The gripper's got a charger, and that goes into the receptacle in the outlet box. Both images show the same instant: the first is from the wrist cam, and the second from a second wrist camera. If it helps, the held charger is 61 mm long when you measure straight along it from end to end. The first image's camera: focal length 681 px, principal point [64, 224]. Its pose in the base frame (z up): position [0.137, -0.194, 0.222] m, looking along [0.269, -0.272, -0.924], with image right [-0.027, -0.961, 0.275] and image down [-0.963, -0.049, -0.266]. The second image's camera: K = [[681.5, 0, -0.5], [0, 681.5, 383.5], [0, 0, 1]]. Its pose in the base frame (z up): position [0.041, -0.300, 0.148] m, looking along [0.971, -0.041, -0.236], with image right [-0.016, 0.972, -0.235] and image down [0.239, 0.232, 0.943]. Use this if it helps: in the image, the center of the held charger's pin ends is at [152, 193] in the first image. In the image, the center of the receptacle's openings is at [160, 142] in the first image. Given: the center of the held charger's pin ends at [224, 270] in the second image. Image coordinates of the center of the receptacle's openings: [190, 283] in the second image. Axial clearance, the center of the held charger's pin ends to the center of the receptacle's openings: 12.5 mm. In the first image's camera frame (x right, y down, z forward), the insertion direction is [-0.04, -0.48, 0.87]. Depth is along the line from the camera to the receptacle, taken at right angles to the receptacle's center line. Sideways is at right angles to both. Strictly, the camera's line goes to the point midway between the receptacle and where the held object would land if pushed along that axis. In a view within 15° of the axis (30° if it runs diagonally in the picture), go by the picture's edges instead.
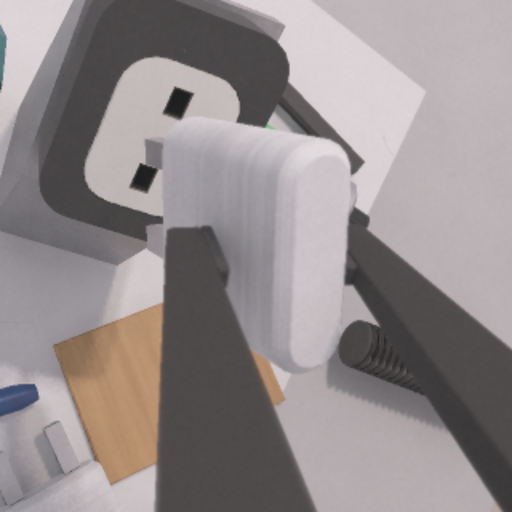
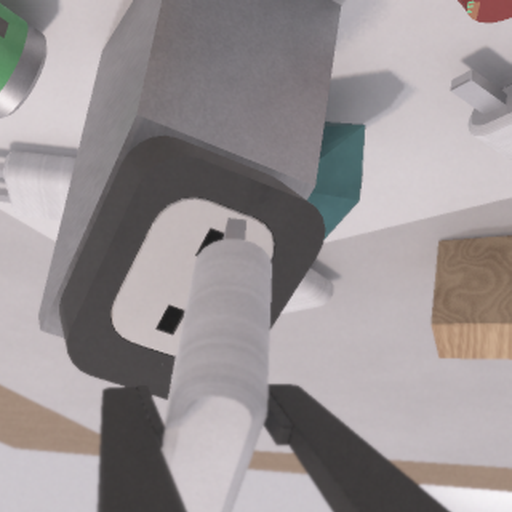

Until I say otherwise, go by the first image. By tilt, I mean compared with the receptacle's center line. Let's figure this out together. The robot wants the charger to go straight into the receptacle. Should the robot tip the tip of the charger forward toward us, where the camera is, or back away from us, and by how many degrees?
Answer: Forward toward us, 6 degrees.

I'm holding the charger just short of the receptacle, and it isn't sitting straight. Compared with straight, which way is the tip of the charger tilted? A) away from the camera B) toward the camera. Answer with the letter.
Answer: A

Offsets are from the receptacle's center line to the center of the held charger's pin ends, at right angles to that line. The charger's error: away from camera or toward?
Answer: Away from the camera.

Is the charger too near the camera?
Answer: No

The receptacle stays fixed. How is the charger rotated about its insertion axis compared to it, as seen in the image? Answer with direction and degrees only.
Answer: counterclockwise 20 degrees

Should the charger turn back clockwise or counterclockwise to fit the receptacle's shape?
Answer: clockwise

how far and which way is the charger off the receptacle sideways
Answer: 7 mm left

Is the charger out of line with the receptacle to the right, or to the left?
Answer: left

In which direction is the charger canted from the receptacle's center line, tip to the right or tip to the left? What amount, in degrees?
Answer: 22° left

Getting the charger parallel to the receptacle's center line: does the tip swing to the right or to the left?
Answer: Right

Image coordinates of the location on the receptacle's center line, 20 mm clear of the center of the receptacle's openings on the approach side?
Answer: [174, 174]

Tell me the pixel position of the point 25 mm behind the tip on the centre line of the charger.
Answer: [205, 216]

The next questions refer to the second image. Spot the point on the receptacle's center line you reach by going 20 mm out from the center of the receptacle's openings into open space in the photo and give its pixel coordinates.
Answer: [213, 318]

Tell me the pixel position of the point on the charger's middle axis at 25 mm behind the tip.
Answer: [217, 338]

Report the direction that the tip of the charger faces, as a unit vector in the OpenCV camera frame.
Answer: [0.29, -0.69, 0.67]

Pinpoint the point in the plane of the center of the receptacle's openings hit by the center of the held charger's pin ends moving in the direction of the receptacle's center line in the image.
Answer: [209, 251]

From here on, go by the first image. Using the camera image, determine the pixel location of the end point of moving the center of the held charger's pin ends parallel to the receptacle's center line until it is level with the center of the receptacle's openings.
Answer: [145, 173]

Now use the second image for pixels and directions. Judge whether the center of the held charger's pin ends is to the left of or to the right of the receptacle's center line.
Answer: Right

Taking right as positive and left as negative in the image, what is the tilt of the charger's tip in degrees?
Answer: 18°

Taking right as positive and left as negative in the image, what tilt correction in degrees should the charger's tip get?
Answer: -18°
